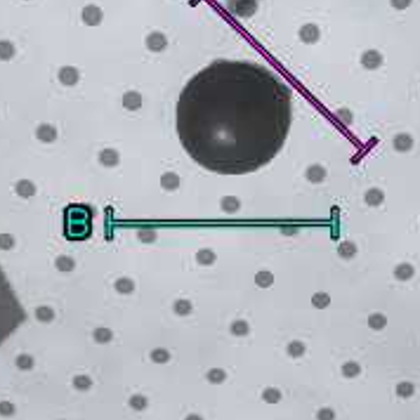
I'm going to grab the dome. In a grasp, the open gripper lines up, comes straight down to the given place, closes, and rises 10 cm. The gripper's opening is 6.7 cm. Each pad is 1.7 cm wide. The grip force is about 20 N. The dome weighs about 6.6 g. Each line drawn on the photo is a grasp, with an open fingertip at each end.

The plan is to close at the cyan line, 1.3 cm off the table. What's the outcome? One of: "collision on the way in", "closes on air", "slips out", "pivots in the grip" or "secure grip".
closes on air
